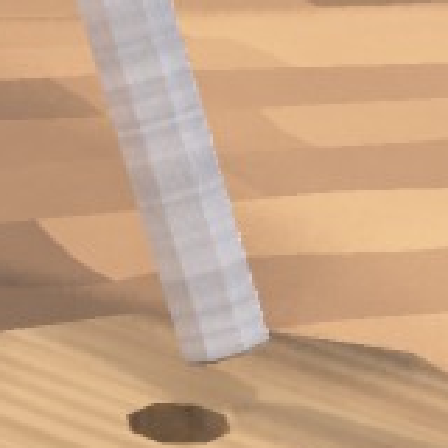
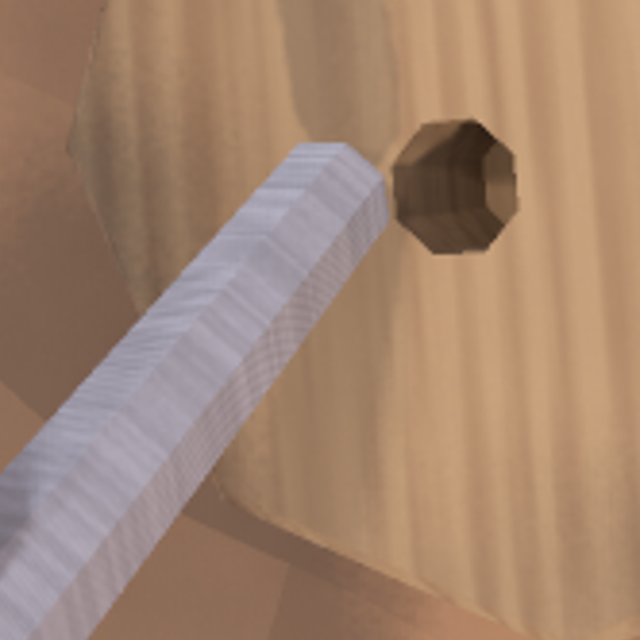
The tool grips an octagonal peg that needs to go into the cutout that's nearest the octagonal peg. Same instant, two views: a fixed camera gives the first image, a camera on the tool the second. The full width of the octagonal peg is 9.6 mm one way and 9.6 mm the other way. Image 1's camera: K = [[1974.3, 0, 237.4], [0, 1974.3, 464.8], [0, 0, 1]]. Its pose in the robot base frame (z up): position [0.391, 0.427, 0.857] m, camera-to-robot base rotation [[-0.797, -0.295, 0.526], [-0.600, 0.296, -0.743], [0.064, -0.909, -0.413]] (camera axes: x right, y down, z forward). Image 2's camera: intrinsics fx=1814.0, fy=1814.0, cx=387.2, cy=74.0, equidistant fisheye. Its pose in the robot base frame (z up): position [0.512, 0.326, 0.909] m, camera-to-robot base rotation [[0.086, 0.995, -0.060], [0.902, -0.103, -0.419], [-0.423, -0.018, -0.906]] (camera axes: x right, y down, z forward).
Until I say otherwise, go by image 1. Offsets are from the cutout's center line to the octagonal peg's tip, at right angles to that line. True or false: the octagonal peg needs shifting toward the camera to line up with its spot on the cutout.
True

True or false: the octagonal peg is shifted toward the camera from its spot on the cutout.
False

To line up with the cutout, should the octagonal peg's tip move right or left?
left

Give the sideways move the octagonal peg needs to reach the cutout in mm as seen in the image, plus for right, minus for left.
-5.0 mm

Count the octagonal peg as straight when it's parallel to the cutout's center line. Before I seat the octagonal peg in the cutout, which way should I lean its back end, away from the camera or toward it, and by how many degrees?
Toward the camera, by 10 degrees.

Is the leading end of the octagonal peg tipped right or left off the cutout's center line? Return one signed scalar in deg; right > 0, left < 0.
+20

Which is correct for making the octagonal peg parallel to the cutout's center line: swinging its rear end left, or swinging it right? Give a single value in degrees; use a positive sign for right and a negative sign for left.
+20
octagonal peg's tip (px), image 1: (228, 352)
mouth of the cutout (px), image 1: (178, 423)
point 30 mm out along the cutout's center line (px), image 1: (193, 159)
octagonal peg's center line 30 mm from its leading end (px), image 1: (151, 91)
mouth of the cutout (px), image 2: (454, 187)
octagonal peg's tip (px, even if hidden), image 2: (332, 194)
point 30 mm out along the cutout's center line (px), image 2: (282, 203)
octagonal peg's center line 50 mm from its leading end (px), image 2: (61, 530)
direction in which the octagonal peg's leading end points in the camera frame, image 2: [0.29, -0.34, 0.89]
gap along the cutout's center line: 6.3 mm
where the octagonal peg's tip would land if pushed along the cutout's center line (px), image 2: (366, 191)
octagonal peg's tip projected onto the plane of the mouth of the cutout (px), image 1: (224, 404)

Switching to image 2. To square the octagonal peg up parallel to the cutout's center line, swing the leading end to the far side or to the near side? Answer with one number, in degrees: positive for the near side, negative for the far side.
+4

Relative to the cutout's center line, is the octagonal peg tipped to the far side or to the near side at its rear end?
near side
